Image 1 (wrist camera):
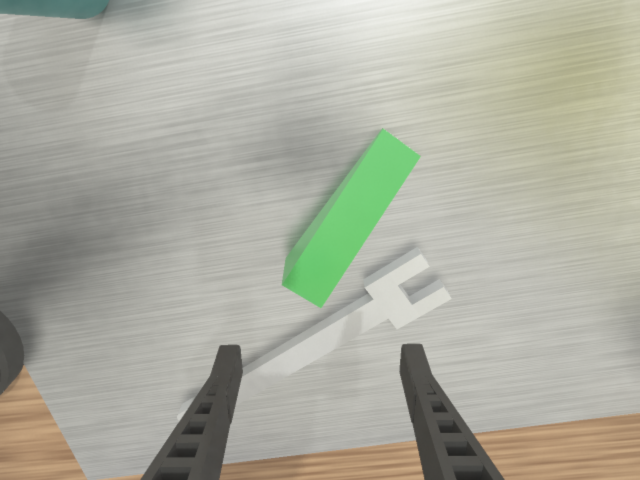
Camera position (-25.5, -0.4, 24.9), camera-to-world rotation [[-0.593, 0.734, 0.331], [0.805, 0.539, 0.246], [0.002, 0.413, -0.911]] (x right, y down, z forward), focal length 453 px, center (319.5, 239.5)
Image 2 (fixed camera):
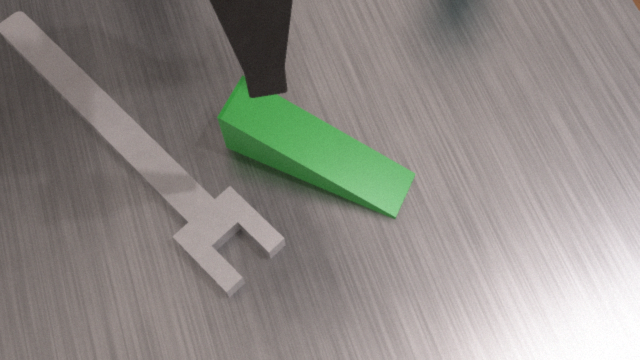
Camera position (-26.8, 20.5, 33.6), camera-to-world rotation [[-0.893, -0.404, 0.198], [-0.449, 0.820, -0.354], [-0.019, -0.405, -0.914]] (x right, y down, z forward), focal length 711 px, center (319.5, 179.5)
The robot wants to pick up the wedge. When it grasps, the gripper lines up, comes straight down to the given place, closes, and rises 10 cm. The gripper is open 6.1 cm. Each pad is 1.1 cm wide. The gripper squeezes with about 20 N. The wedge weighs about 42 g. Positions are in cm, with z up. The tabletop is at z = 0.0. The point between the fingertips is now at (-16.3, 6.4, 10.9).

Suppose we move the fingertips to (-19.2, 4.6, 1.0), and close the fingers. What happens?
A finger hits the wedge on the way in.
